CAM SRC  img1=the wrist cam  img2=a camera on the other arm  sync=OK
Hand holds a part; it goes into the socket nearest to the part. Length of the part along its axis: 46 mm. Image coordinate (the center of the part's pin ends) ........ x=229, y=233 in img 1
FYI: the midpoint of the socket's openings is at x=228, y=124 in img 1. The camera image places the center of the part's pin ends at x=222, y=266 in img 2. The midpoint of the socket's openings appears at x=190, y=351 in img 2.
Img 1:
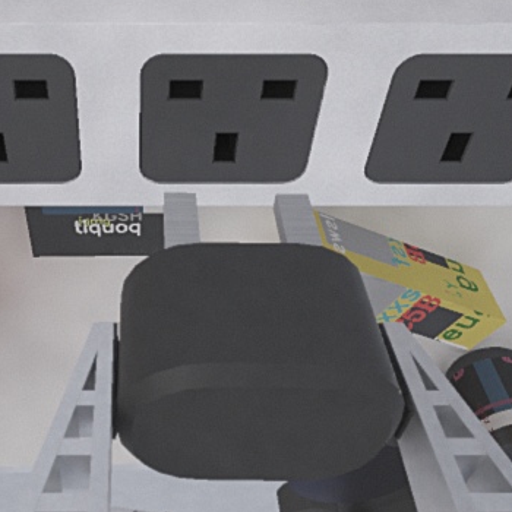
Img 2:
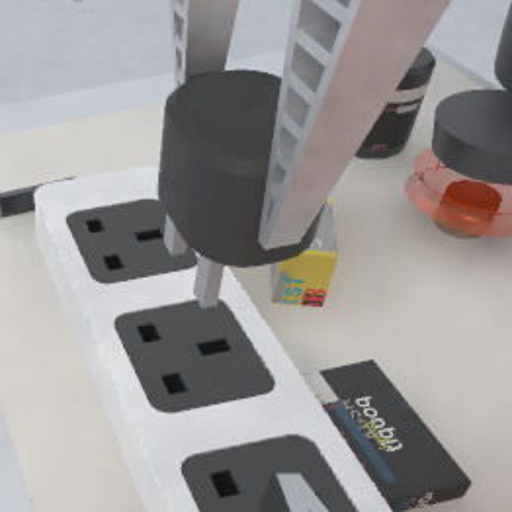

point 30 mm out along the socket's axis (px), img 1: x=243, y=205
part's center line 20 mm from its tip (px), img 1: x=240, y=307
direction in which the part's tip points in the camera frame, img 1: [0.01, -0.67, 0.75]
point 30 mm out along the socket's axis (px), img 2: x=203, y=276
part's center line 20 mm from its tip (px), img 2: x=233, y=206
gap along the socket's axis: 35 mm
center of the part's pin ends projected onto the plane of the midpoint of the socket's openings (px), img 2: x=205, y=355
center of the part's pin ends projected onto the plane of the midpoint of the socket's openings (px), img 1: x=214, y=135

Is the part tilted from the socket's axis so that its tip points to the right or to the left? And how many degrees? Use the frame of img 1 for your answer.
1° right

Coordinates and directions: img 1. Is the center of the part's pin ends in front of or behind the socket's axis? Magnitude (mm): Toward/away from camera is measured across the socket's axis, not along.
3 mm behind

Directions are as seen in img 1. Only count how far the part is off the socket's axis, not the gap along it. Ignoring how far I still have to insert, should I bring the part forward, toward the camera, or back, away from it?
I should bring it forward.

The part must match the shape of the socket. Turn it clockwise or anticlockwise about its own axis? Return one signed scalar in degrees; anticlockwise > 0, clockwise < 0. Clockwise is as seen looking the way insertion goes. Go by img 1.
0

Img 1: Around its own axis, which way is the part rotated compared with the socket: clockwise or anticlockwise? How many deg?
0°

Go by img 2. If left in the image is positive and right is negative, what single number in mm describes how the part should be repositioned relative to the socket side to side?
+5 mm

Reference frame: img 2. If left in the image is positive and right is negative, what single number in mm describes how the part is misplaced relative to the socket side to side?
-5 mm
